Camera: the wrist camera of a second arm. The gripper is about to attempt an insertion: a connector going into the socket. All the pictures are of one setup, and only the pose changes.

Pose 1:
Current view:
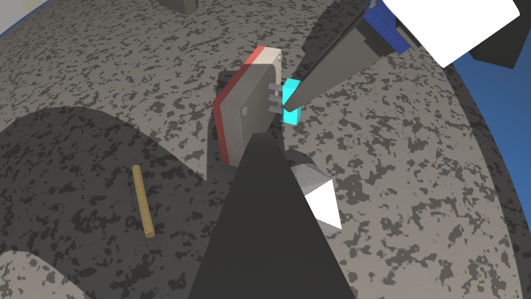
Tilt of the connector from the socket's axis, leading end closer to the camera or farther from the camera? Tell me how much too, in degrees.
0°

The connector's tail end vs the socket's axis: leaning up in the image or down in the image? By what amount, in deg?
0°

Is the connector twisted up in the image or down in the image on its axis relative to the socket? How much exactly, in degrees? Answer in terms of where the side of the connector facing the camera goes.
0°
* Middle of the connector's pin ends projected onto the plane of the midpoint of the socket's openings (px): (268, 97)

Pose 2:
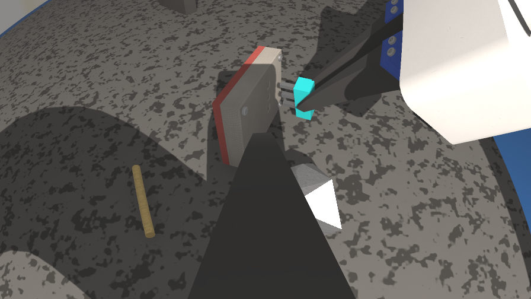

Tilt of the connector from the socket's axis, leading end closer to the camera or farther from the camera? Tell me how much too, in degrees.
Farther, 3°

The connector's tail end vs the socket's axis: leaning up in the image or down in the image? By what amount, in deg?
Down, 1°

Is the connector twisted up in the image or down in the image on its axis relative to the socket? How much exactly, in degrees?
Down, 15°
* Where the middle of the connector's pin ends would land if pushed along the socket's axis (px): (270, 91)

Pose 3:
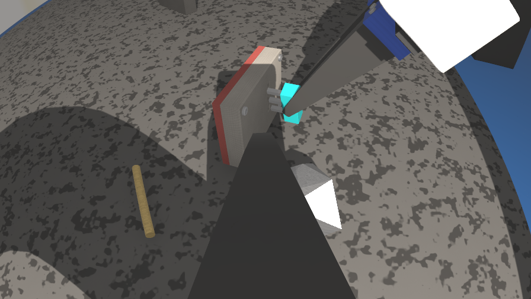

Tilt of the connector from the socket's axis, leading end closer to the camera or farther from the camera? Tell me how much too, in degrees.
Farther, 2°

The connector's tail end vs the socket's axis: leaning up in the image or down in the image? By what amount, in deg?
Up, 1°

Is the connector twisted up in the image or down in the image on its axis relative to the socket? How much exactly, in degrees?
Down, 16°
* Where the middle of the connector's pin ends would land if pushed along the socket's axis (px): (268, 99)

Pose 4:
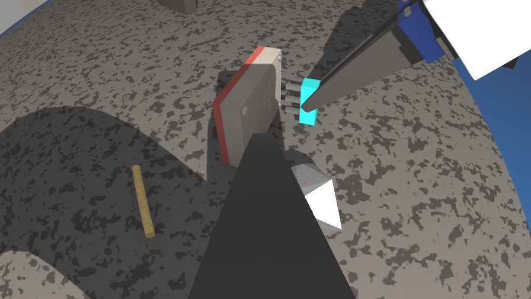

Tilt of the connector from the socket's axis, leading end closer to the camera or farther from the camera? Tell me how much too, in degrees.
Closer, 1°

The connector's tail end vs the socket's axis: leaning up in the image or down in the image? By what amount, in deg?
Up, 3°

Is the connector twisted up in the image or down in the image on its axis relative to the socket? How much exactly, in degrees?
Up, 1°
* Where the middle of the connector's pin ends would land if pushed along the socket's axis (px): (269, 94)

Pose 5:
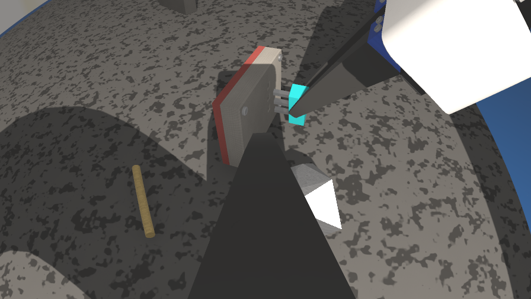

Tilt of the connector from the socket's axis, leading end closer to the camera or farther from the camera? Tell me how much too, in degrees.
Closer, 5°

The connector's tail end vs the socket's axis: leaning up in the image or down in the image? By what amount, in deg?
Up, 1°

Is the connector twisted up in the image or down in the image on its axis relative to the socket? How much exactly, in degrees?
Down, 16°
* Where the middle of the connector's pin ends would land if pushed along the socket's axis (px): (265, 99)

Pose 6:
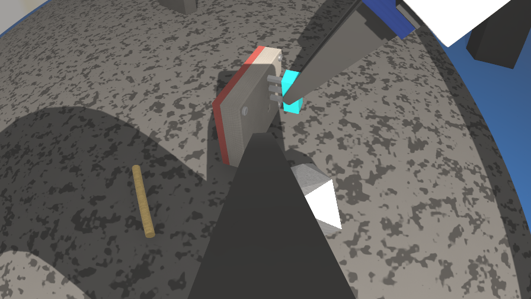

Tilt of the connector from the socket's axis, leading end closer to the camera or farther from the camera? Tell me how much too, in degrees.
0°

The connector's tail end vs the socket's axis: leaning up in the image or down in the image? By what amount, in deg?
0°

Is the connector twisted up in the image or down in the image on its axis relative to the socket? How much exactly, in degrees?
Down, 14°
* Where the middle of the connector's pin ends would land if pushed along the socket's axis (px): (268, 87)

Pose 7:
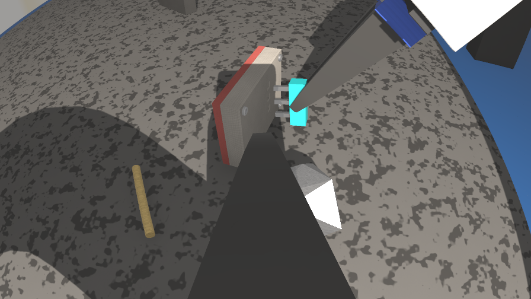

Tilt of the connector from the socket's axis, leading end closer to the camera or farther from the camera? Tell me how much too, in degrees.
Closer, 2°

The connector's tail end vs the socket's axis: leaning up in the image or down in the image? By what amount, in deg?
Up, 10°

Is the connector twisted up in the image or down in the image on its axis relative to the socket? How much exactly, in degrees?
Up, 12°
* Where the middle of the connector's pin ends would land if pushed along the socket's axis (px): (267, 99)

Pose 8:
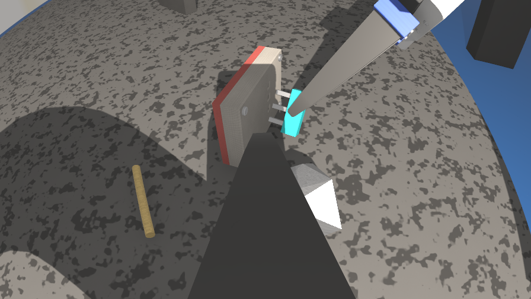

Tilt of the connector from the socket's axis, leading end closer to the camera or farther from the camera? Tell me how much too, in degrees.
Closer, 1°

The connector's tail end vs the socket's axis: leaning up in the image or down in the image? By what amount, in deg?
Down, 4°

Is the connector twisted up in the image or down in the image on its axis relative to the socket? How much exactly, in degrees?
Up, 33°
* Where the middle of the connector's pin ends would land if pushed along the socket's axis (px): (267, 104)
